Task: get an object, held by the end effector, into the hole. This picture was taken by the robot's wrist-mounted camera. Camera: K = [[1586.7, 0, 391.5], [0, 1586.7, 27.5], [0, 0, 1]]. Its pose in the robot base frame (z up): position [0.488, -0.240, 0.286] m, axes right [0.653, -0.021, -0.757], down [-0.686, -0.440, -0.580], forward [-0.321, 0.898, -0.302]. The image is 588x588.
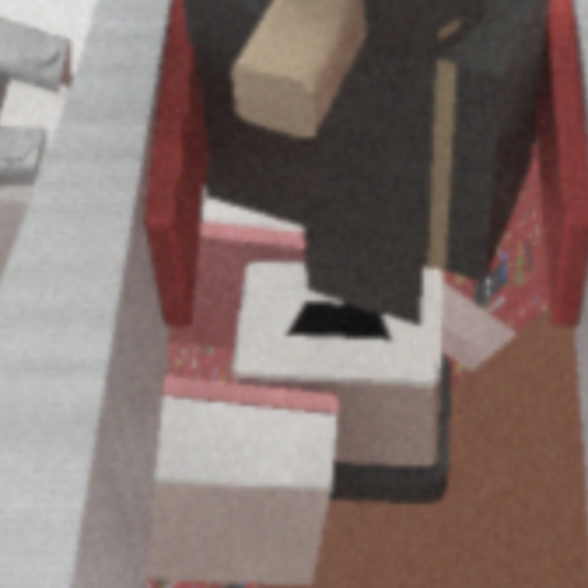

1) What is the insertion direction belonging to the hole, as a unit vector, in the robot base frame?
[-0.70, 0.35, -0.62]
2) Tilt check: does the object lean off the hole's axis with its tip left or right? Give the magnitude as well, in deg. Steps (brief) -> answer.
Tip at [371, 291]
30 mm back along its center line: [370, 79]
If it were straight, that would be at [368, 79]
The difference has a component of 2.5 px right
At about 12.46 px/mm, that's 2.5 / 12.46 = 0.2 mm
Its tail end leans asin(0.2 / 30) = 0° that way
Answer: 0°
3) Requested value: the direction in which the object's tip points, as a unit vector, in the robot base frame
[-0.71, 0.35, -0.61]
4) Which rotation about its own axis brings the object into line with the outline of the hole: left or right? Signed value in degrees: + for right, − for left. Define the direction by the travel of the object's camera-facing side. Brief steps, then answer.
Across its tip, its midline runs from [319, 274] to [425, 308]
Matched to the hole, that would run from [315, 288] to [428, 293]
So it's rolled about 17° left
Answer: 17
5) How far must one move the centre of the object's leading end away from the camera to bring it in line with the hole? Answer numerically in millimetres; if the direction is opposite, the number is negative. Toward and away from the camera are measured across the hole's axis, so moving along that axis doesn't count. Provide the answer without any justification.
11.7
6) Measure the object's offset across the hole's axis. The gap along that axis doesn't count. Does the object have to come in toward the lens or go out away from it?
out
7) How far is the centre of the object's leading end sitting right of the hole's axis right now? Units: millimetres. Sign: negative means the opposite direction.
3.3
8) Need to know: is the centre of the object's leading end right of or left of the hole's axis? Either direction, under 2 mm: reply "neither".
right
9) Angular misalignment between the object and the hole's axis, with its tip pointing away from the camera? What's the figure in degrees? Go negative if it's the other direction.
0
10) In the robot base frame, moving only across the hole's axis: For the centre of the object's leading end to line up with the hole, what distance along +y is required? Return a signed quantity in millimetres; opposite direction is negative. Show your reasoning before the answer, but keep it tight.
Move right ≈ -3.3 mm, along [0.66, 0.02, -0.75]
Move farther from the camera ≈ 11.7 mm, along [0.25, 0.94, 0.25]
y: -3.3 × 0.02 + 11.7 × 0.94 = 10.9 mm
Answer: 10.9
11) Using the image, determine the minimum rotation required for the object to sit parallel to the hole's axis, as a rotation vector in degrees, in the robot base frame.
[0, 0, 0]
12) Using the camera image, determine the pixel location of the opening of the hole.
[340, 320]
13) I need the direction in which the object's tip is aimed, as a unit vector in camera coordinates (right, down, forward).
[-0.01, 0.69, 0.73]
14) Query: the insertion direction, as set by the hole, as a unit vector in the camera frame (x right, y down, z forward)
[0.00, 0.69, 0.73]
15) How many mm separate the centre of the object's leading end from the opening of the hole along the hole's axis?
22.7 mm
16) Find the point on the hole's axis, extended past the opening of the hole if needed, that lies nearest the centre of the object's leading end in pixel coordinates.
[334, 193]
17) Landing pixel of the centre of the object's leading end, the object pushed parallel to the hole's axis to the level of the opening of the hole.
[373, 414]
